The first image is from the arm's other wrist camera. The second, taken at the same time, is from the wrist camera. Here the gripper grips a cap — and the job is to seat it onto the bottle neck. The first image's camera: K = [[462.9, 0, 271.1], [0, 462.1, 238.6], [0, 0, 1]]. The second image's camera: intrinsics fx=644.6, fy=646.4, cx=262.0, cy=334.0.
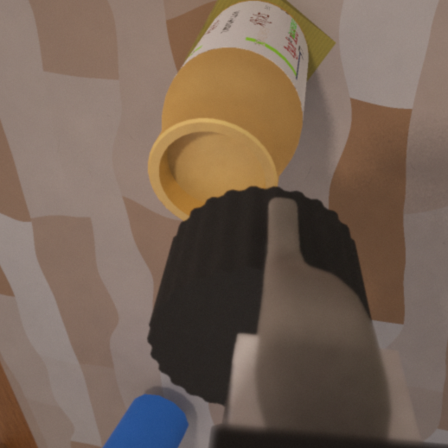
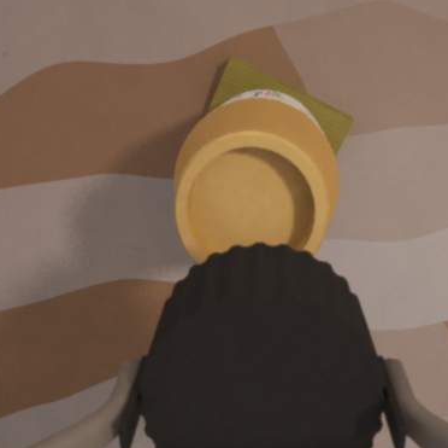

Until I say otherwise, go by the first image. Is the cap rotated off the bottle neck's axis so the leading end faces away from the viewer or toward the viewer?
Away

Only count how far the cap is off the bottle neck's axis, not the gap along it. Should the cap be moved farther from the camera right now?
Yes

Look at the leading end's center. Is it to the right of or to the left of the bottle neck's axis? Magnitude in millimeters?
23.0 mm right

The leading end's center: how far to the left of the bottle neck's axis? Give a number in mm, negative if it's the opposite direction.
-23.0

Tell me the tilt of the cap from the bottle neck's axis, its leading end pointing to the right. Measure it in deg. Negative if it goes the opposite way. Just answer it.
-4

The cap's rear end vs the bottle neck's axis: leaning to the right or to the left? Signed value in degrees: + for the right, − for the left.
4
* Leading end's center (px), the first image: [263, 264]
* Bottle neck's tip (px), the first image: [212, 180]
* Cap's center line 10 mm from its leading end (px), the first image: [263, 288]
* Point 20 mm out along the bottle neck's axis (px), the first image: [200, 212]
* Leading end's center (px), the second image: [262, 341]
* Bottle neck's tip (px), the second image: [250, 213]
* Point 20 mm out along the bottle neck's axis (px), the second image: [247, 228]
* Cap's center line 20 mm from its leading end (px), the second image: [262, 381]
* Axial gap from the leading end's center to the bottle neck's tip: 45.2 mm
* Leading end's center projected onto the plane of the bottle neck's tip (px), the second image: [266, 286]
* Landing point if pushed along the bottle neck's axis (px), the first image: [276, 181]

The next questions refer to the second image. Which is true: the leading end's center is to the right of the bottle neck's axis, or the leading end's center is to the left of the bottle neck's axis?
Right

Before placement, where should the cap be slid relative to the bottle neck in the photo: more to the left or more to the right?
It should be slid more to the left.
